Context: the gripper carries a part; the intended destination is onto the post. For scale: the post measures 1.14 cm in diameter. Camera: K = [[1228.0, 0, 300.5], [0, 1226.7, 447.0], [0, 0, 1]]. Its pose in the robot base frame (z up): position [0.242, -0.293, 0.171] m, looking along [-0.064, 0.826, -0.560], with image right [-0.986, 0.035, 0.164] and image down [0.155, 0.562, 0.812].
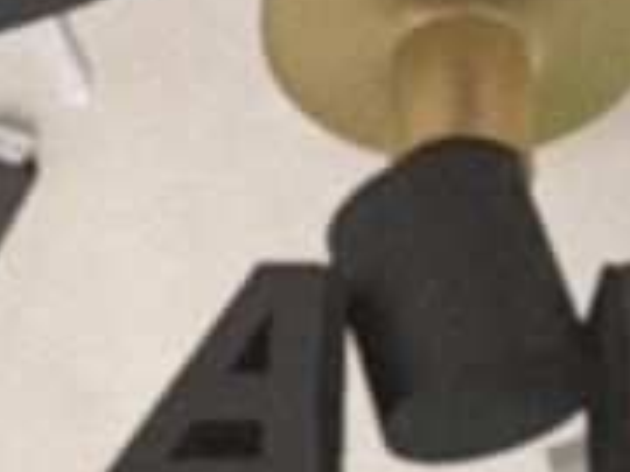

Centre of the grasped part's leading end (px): (425, 216)
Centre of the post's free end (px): (461, 181)
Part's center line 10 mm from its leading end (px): (462, 326)
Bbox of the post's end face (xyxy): [386, 132, 536, 224]
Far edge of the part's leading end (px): (427, 273)
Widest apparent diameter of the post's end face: 150 px
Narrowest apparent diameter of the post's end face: 91 px
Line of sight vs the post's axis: 53°
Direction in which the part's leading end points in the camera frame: [-0.22, -0.87, 0.43]
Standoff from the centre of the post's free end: 0.0032 m
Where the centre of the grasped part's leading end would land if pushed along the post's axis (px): (425, 182)
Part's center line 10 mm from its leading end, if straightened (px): (425, 330)
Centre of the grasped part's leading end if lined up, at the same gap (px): (461, 215)

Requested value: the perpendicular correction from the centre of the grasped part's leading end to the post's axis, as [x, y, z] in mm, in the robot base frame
[-2.6, -0.1, 0.6]

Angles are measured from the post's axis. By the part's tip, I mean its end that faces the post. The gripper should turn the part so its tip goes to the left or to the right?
So the tip goes to the right.

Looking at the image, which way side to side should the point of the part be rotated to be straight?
Right

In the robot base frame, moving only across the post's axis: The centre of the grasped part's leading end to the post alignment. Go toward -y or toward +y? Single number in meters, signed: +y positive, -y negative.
-0.0001

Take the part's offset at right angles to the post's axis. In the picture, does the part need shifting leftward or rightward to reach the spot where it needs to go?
It needs shifting rightward.

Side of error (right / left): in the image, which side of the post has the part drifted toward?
Left

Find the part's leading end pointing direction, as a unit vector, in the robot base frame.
[0.06, -0.14, -0.99]

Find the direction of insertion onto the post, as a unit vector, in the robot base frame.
[-0.21, -0.16, -0.96]
